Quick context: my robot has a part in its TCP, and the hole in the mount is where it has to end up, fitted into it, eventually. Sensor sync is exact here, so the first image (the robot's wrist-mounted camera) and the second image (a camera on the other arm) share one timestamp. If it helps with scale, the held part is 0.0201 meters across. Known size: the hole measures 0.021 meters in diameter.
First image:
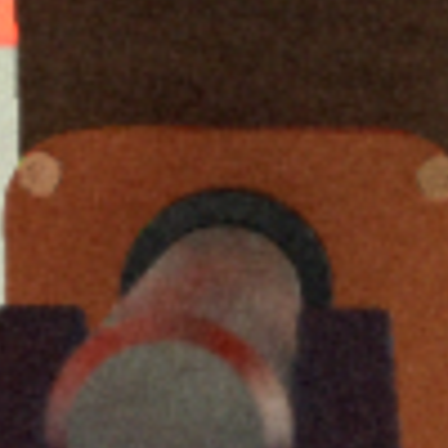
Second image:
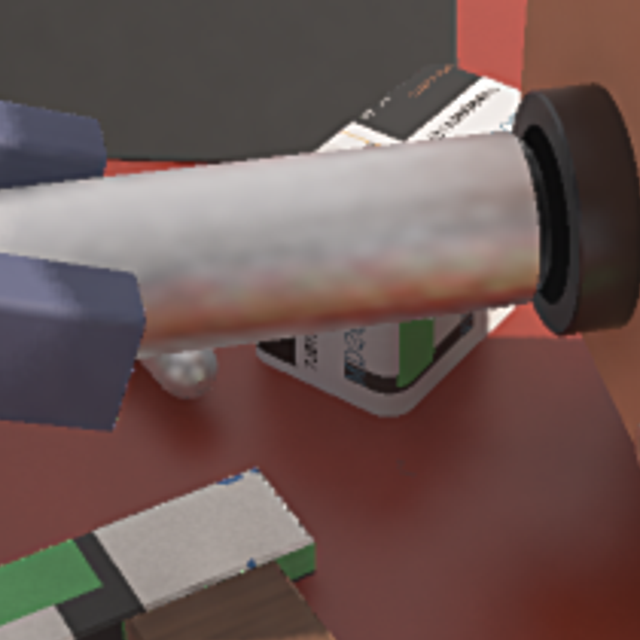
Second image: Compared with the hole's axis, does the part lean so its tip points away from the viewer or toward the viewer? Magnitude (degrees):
0°
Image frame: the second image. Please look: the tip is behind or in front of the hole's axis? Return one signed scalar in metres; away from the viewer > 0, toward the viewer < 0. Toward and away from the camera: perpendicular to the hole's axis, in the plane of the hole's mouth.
0.000
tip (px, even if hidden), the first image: (225, 301)
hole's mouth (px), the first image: (226, 298)
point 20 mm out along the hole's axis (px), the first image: (216, 322)
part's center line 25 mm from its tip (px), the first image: (211, 332)
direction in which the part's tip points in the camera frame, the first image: [0.00, -0.20, 0.98]
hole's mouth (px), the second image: (542, 215)
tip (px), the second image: (530, 216)
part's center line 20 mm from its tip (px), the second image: (363, 237)
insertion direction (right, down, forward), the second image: [0.96, -0.17, 0.22]
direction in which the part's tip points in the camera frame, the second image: [0.96, -0.17, 0.22]
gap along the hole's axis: 0.001 m
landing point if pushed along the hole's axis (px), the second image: (542, 214)
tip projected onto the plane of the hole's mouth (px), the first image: (225, 299)
